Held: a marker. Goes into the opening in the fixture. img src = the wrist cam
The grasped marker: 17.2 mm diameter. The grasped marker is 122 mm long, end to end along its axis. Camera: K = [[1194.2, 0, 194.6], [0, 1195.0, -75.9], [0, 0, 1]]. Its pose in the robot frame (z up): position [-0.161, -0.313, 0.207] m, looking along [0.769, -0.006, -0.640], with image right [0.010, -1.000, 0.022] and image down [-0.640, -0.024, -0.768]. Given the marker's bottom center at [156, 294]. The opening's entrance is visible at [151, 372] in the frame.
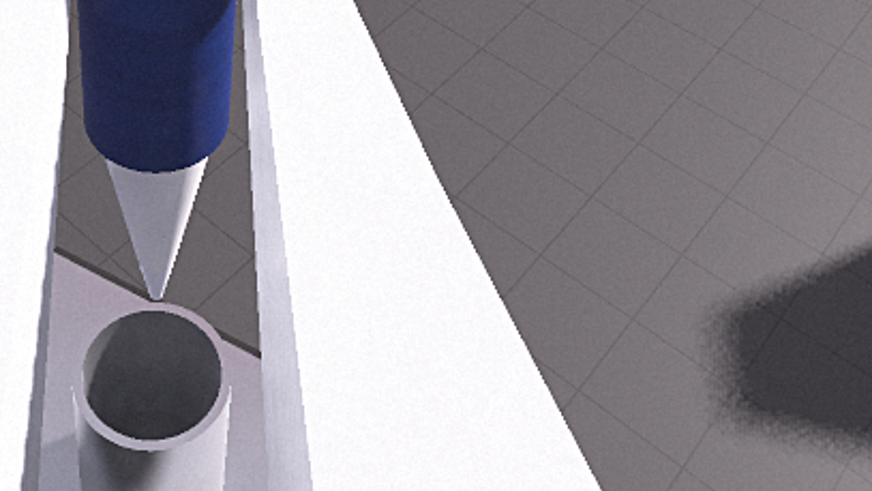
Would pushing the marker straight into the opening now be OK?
Yes. It's lined up and straight, so guide it straight in.
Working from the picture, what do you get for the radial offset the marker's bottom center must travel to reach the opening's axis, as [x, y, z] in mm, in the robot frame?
[-0.3, 0.6, 0.0]
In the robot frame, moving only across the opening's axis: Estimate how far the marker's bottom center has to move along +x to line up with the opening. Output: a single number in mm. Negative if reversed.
0
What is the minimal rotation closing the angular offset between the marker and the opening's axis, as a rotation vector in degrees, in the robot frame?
[0, 0, 0]
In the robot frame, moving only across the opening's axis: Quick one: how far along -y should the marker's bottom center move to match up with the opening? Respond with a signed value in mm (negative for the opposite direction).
-1
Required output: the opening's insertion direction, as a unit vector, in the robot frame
[0.00, 0.00, -1.00]
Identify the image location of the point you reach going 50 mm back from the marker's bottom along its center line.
[156, 38]
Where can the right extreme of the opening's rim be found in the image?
[221, 371]
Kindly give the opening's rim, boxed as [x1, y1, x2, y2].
[81, 311, 221, 440]
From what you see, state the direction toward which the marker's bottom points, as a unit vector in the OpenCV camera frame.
[-0.02, 0.77, 0.64]
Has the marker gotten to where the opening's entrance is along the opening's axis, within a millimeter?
No
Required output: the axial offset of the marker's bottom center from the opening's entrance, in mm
20 mm
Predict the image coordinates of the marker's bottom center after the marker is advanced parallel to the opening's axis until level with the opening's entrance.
[156, 371]
